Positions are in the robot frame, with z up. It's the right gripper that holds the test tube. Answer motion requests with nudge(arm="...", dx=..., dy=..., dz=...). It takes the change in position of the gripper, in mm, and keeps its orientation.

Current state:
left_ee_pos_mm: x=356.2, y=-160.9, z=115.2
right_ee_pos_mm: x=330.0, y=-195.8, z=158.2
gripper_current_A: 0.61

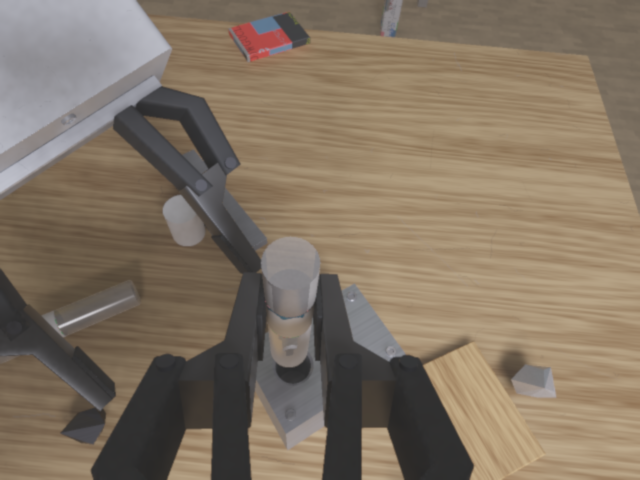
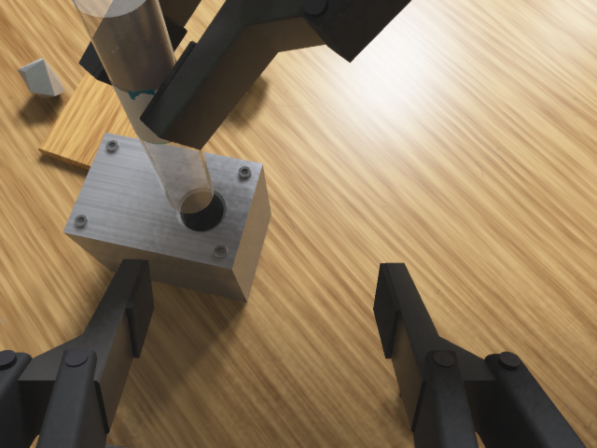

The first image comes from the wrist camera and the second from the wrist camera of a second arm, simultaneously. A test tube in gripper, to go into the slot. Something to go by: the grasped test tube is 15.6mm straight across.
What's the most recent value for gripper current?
0.61 A

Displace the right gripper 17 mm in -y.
nudge(arm="right", dx=0.0, dy=-17.0, dz=0.0)

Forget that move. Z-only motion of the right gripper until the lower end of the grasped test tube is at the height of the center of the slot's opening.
nudge(arm="right", dx=0.0, dy=0.0, dz=-18.4)
